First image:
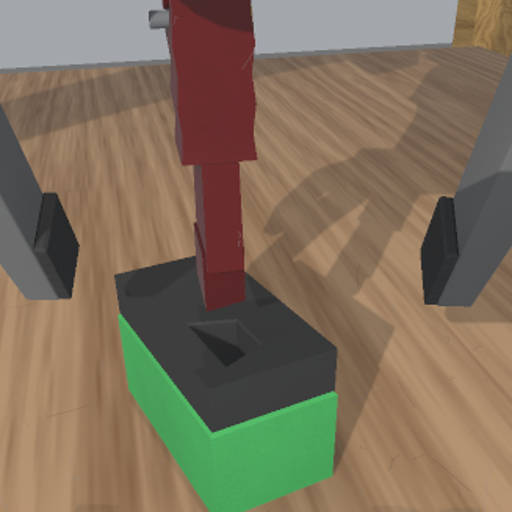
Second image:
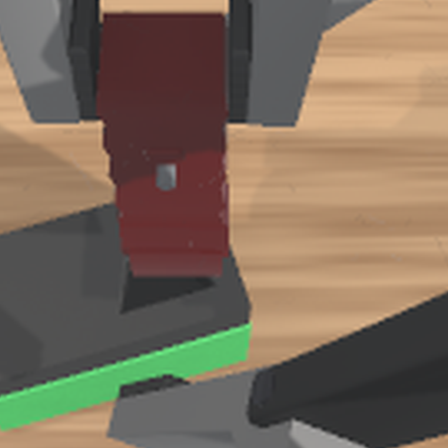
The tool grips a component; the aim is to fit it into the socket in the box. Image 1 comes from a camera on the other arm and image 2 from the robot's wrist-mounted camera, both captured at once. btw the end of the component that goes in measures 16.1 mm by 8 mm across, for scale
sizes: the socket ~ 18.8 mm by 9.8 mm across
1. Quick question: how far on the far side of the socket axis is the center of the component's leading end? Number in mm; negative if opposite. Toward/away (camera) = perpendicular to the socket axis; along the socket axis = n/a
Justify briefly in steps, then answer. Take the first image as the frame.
The first image: lower end at (221, 291), socket at (227, 337)
The second image: lower end at (177, 256), socket at (160, 275)
Let g be the gap along the axis, d the offset away from the first image's camera, and s the offset to the right in the first image
s ≈ -0.8 mm
In the first image it looks 9.1 mm out along the axis: 0.85 g + 0.52 d = 9.1
In the second image it looks 3.5 mm across the axis (right is positive): -0.97 d + 0.23 s = 3.5
Solving: g = 13.0 mm, d = -3.8 mm
Final answer: -3.8

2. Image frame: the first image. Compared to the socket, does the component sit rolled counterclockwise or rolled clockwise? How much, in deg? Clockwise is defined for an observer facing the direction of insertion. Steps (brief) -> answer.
Across its lower end, its midline runs from (202, 293) to (240, 289)
Matched to the socket, that would run from (204, 296) to (238, 287)
So it's rolled about 18° clockwise
Final answer: Clockwise, 18 degrees

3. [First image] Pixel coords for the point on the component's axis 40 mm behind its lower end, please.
(209, 72)

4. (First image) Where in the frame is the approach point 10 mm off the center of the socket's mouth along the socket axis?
(225, 295)

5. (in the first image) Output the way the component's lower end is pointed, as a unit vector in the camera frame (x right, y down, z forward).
[0.02, 0.82, 0.56]

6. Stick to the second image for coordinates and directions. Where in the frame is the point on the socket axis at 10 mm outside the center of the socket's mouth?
(158, 256)

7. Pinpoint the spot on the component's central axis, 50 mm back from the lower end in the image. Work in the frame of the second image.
(167, 120)

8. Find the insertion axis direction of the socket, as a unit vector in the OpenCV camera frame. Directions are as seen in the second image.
[0.02, 0.39, 0.92]

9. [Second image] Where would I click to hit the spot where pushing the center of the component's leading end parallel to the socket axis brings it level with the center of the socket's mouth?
(178, 281)

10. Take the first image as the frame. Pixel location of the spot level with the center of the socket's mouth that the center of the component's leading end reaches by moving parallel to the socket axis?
(224, 347)

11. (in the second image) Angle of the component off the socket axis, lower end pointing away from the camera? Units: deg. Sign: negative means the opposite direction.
0

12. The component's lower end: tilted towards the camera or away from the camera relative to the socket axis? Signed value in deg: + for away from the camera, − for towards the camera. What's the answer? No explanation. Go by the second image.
0
